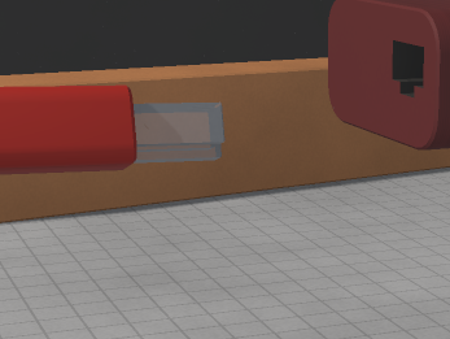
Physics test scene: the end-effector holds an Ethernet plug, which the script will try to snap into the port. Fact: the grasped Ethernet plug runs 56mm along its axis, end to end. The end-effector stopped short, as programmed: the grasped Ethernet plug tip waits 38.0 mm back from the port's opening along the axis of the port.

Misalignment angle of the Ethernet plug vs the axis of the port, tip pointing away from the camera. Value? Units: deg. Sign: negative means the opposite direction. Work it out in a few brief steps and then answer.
If it were straight, the Ethernet plug would be seen about 71° from end-on
It's seen about 77° from end-on
Its back end leans 77 - 71 = 6° further from the camera, so its tip points nearer to the camera
Answer: -6
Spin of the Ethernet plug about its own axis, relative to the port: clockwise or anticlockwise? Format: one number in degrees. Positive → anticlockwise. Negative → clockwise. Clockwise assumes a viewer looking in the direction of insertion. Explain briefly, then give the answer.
Across its tip, its midline runs from (214,100) to (218,152)
Matched to the port, that would run from (215,100) to (216,152)
So it's rolled about 17° anticlockwise
Answer: 17
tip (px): (216,126)
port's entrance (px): (407,63)
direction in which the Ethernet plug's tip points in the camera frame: [0.92, -0.09, 0.38]
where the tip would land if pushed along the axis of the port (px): (411,115)
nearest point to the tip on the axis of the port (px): (211,70)
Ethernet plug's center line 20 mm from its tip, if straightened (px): (100,133)
